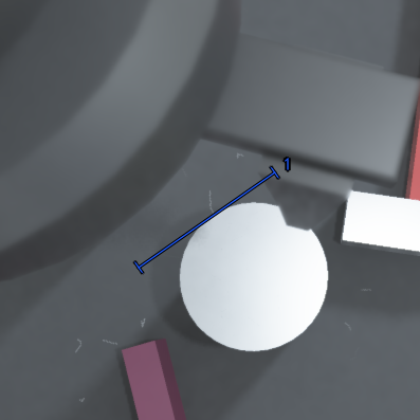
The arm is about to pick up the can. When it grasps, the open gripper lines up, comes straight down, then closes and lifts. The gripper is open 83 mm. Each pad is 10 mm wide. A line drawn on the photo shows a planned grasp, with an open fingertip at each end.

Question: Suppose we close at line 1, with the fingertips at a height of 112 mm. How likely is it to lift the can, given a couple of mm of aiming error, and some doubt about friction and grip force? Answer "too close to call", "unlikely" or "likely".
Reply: unlikely
